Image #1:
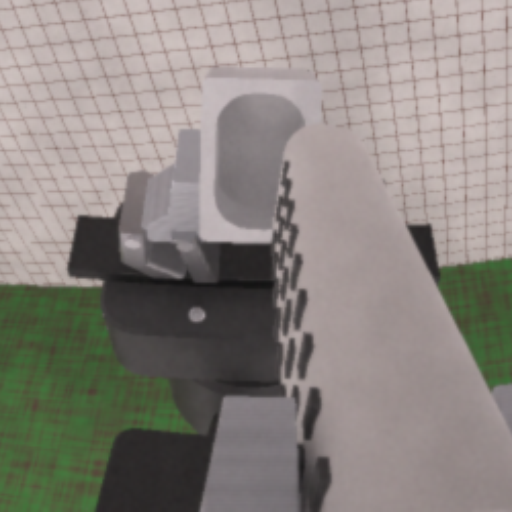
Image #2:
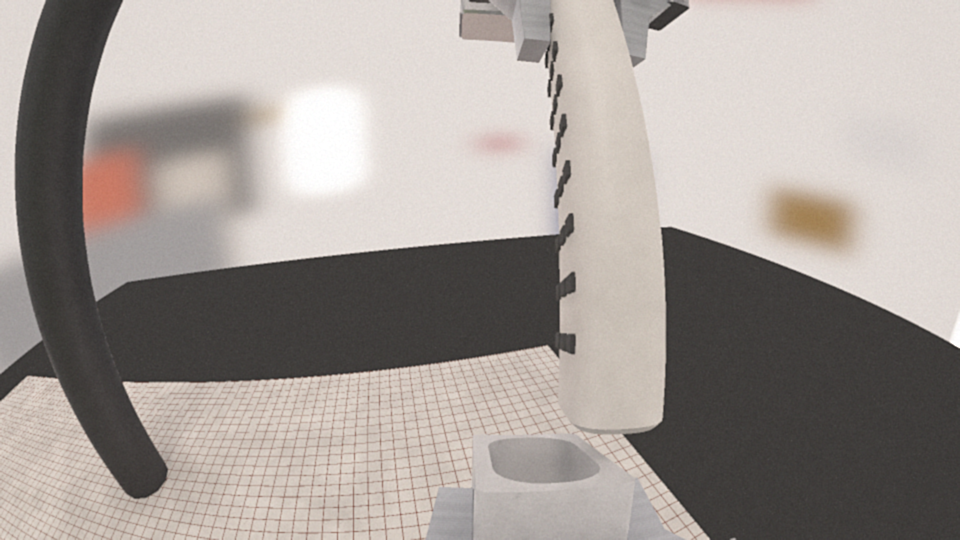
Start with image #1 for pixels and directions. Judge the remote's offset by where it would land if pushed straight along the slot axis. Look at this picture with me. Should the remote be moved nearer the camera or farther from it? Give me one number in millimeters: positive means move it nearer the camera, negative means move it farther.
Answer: +6.5 mm
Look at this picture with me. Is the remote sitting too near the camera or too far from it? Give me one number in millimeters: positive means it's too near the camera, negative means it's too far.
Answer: -6.5 mm
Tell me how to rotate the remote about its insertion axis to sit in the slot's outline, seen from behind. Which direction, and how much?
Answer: Counterclockwise, 6 degrees
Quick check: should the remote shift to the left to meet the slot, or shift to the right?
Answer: It should shift to the left.
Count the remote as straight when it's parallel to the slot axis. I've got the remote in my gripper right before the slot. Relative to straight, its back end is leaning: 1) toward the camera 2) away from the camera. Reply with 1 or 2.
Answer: 2
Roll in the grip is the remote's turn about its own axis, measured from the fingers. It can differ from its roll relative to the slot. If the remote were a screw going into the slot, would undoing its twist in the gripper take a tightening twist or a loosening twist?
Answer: It would take a loosening twist of 6 degrees.
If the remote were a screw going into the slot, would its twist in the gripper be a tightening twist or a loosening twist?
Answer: It would be a tightening twist of 6 degrees.
